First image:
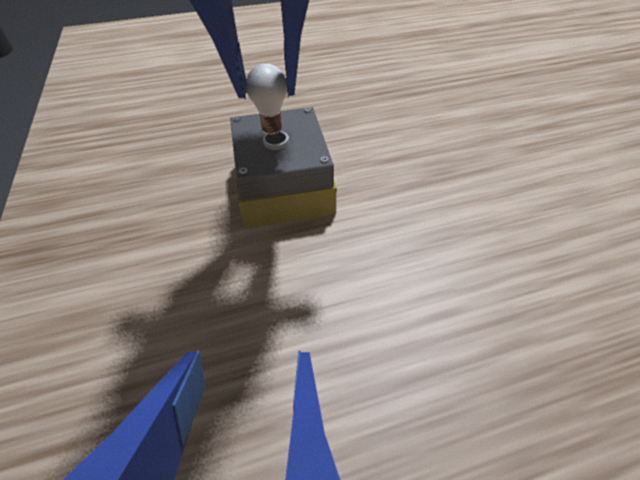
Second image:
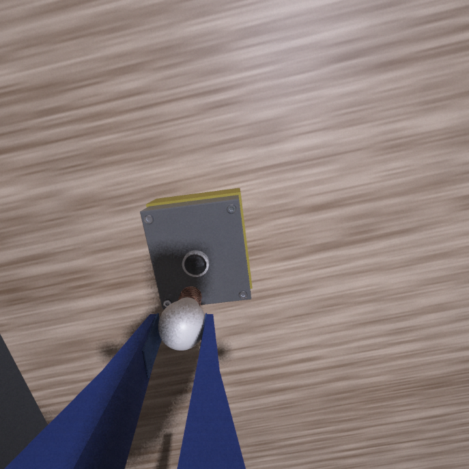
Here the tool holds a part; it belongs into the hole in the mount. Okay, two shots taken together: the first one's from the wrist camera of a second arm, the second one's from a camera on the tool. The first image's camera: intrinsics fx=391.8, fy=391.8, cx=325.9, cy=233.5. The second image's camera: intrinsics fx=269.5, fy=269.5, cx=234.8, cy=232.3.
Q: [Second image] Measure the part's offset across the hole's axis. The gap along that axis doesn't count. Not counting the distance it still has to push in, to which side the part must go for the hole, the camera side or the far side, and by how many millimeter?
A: To the camera side, 13 mm.

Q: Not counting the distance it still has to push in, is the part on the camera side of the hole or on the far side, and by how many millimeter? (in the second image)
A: On the far side, 13 mm.

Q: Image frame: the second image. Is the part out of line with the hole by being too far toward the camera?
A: No
